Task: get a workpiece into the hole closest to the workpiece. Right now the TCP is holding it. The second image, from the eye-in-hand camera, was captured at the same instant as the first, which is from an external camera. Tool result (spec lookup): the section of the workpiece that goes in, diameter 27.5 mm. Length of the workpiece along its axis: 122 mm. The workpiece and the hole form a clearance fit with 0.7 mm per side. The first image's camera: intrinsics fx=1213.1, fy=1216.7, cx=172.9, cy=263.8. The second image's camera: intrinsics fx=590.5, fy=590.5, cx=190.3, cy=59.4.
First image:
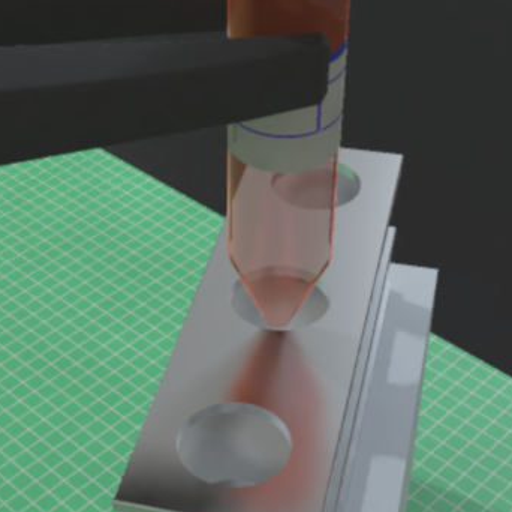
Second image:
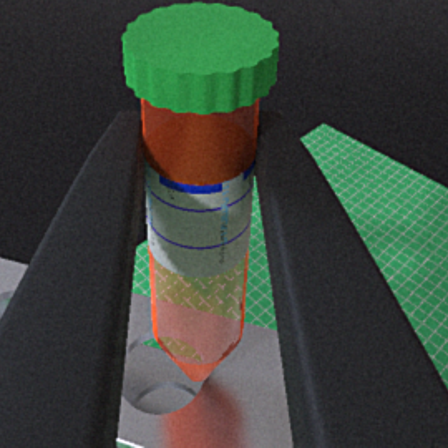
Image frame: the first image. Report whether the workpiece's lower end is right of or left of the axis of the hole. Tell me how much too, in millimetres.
left, 1 mm

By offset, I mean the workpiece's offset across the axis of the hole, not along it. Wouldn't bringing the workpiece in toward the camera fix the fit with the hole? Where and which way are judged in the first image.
No

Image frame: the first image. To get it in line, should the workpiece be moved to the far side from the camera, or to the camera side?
To the far side from the camera, 12 mm.

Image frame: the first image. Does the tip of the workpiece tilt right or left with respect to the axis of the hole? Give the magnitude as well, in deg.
0 degrees

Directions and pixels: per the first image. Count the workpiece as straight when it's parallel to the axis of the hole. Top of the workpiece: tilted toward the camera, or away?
Toward

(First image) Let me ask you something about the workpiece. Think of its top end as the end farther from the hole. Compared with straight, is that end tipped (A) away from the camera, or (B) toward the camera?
B
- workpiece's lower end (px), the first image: (277, 319)
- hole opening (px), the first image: (280, 296)
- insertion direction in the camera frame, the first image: [0.04, 0.78, 0.62]
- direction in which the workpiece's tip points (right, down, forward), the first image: [0.03, 0.76, 0.65]
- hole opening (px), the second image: (161, 369)
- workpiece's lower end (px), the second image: (197, 371)
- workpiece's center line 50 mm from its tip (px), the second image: (198, 263)
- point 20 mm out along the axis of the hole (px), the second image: (157, 330)
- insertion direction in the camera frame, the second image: [0.04, 0.87, 0.50]
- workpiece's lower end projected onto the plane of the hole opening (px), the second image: (197, 375)
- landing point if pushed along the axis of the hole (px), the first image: (277, 324)
